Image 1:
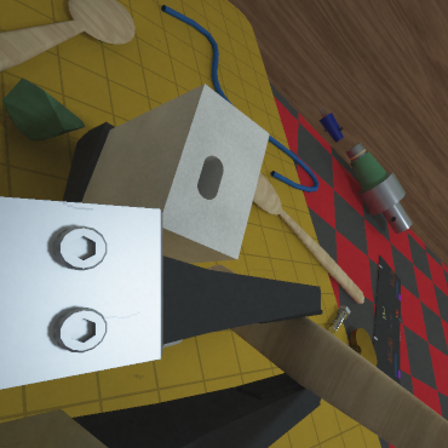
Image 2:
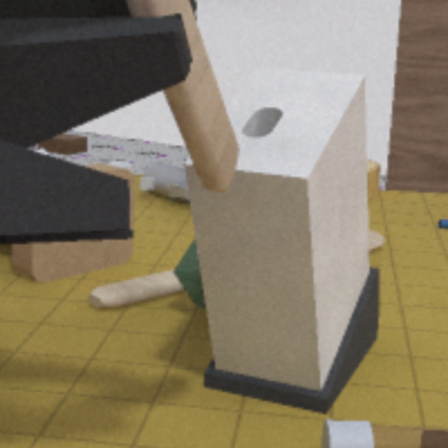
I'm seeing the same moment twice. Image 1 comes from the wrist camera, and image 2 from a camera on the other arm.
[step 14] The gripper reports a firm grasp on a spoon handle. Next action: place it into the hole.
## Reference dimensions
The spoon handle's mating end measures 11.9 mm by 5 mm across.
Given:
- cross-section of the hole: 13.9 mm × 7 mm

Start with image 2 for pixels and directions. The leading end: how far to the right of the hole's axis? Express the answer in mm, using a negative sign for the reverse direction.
-9
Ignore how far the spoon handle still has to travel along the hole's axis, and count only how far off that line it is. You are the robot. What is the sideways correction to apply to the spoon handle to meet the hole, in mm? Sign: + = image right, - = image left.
+9 mm
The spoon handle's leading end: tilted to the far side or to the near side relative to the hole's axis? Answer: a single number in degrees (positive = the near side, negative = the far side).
-20
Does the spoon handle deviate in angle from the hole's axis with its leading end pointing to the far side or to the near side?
far side
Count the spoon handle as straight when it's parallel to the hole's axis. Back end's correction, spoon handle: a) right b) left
a
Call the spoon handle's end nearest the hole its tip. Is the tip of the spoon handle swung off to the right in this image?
Yes.
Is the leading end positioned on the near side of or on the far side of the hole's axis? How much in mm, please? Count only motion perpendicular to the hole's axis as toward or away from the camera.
near side, 30 mm
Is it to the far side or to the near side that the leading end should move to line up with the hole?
far side
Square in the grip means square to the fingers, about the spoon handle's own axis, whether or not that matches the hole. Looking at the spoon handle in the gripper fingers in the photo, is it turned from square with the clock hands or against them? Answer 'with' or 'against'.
with
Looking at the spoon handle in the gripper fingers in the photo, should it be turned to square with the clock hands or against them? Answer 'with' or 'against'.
against
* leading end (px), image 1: [204, 279]
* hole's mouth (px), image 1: [210, 177]
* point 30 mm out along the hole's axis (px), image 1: [282, 158]
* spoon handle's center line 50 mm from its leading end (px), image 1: [324, 364]
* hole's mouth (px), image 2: [262, 122]
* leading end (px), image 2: [225, 177]
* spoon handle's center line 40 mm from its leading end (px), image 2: [168, 27]
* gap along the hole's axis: 5 mm
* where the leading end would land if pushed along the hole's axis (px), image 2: [227, 199]
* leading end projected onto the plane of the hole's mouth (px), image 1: [193, 280]
